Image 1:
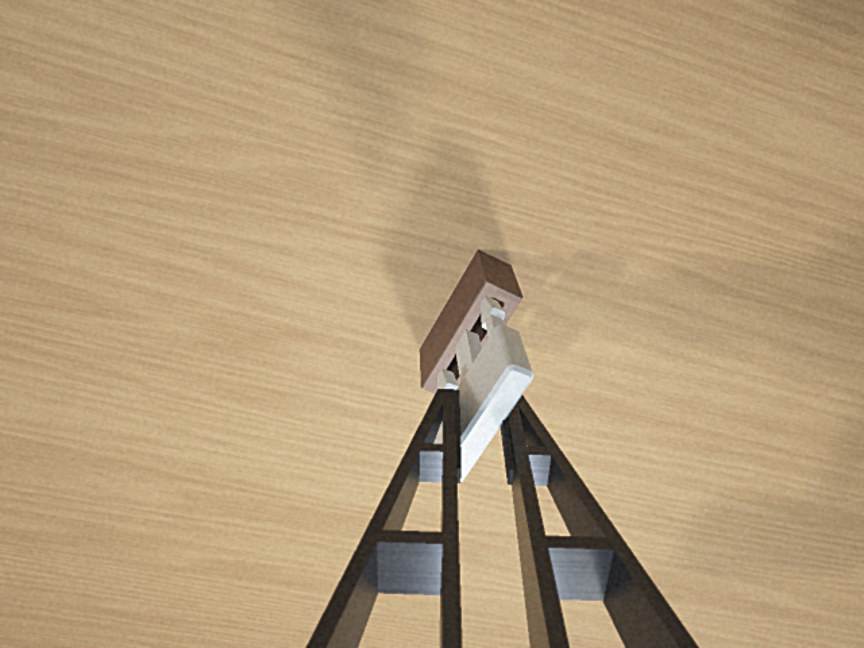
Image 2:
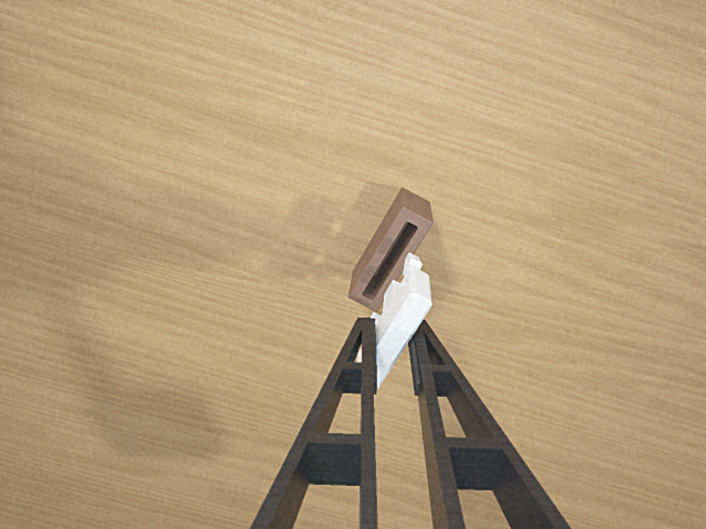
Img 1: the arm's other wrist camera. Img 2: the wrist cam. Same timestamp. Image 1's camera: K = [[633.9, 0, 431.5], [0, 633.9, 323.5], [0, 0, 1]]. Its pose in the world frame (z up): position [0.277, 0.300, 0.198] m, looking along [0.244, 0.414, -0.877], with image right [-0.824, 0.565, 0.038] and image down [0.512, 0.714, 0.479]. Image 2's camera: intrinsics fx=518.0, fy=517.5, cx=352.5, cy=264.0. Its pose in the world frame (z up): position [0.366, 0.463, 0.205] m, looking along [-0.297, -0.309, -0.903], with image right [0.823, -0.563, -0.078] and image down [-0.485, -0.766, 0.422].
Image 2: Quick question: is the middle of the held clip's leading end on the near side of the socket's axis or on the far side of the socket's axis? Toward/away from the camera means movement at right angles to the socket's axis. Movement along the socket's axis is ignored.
far side
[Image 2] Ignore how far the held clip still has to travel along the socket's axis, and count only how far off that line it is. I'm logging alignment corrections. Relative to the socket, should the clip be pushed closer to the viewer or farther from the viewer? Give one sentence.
It should be pushed closer to the viewer.
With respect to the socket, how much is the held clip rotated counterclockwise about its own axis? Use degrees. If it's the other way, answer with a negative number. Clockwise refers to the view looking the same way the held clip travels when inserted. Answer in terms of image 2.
+1
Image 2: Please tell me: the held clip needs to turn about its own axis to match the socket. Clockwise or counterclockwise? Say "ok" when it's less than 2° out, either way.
ok
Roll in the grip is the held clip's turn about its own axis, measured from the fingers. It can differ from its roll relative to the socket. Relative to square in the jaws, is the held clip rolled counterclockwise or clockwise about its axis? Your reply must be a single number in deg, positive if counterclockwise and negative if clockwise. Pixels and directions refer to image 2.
-25
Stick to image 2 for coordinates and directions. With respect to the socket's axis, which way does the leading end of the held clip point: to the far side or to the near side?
far side
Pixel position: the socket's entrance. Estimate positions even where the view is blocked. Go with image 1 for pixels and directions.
[470, 344]
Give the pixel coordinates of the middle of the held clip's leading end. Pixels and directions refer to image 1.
[466, 340]
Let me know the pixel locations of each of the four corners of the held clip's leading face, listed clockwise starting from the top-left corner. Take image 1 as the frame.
[485, 295], [498, 301], [449, 381], [436, 376]
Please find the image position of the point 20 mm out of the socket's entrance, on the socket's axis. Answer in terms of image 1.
[476, 379]
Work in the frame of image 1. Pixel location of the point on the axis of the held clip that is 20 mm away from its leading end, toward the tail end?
[474, 379]
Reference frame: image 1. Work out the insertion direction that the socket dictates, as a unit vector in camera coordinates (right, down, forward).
[-0.04, -0.48, 0.88]
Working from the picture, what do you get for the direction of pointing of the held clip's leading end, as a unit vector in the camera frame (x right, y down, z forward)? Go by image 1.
[-0.05, -0.51, 0.86]
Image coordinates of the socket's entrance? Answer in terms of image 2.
[389, 262]
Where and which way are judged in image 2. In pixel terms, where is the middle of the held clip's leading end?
[393, 289]
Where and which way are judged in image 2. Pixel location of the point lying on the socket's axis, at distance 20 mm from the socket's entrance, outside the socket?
[388, 286]
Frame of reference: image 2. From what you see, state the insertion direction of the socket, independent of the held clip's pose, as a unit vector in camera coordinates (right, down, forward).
[0.08, -0.42, 0.90]
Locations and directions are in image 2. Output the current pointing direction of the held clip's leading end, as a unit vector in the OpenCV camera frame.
[0.09, -0.39, 0.92]
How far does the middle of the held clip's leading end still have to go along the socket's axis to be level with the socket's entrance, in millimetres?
9 mm
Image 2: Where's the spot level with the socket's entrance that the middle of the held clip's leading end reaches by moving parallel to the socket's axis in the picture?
[393, 278]
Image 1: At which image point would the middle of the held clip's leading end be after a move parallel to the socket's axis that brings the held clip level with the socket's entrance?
[464, 326]
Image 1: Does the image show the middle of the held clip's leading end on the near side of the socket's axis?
yes
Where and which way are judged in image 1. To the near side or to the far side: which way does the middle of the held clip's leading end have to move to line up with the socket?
far side
